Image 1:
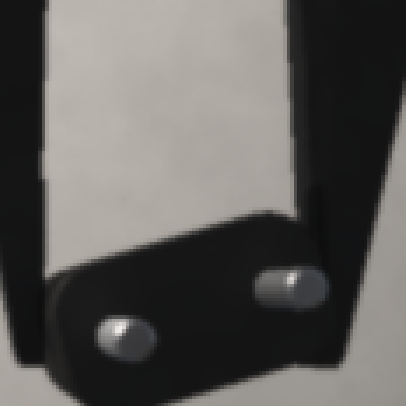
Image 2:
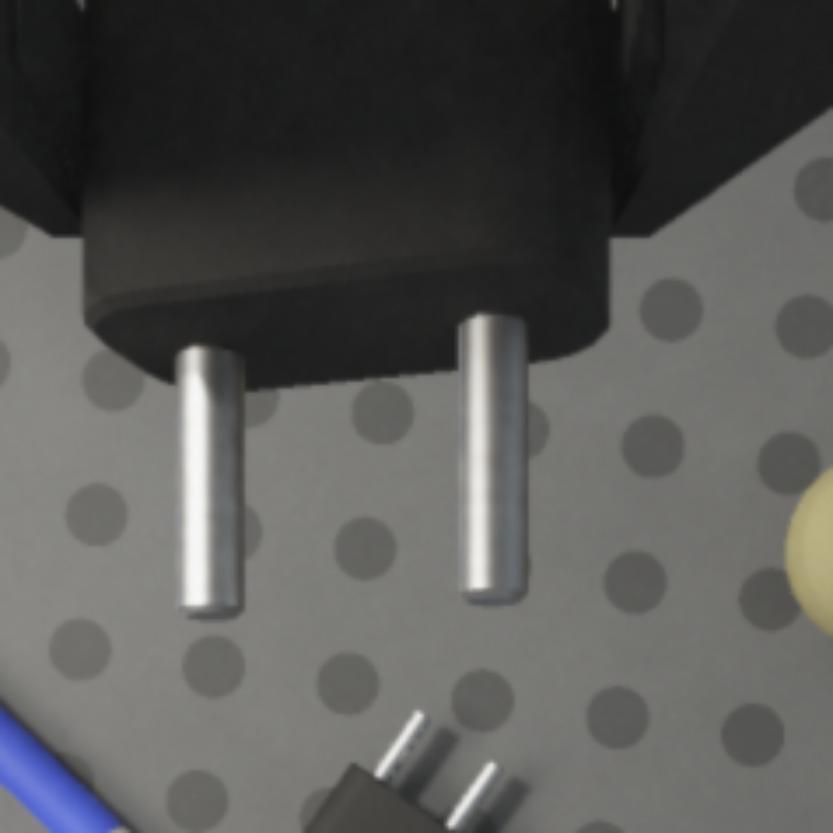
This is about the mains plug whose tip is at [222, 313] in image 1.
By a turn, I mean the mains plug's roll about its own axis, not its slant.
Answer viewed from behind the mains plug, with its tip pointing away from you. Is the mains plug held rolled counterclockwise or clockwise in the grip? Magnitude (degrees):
clockwise, 17 degrees

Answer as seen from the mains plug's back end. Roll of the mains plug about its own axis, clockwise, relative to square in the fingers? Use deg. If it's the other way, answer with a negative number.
17

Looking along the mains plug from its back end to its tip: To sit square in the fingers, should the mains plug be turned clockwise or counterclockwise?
counterclockwise
